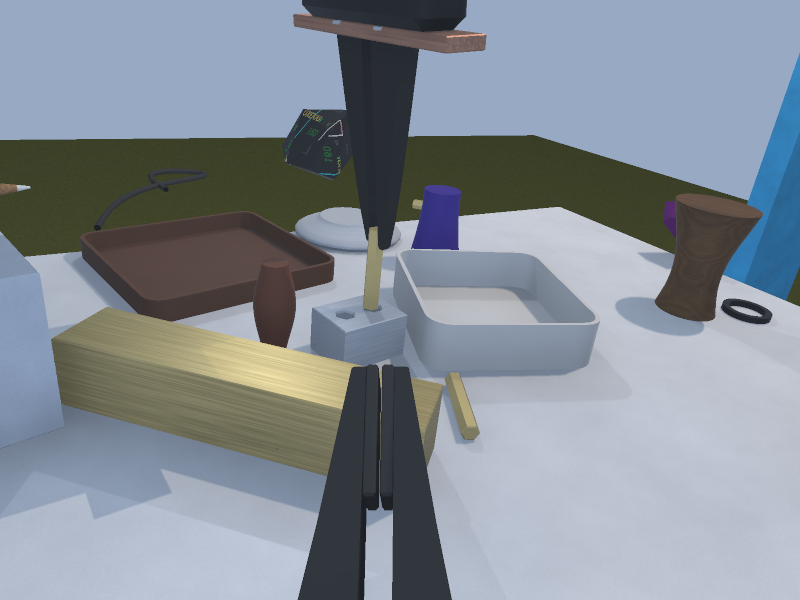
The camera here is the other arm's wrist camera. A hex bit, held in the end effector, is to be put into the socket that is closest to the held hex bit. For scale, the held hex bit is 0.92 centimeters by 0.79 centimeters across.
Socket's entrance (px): (372, 307)
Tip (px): (370, 307)
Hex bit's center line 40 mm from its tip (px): (376, 238)
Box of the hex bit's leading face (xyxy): [363, 304, 376, 310]
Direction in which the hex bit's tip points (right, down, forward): [-0.10, 0.90, 0.42]
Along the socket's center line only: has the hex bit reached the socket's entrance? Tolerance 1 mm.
Yes
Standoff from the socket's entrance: 0.2 mm
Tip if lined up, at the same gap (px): (372, 307)
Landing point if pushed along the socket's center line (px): (370, 307)
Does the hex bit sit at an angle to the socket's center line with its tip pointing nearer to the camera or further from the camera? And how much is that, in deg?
0°
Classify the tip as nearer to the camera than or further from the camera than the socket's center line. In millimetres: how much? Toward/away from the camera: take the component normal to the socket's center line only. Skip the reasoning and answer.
Nearer, 0.4 mm
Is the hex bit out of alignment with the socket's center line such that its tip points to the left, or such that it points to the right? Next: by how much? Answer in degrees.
0°
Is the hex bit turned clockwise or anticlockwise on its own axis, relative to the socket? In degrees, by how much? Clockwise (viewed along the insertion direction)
Hard to tell from this view: probably between 23° clockwise and 5° anticlockwise. A closer look or another angle would help.
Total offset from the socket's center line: 1.3 mm
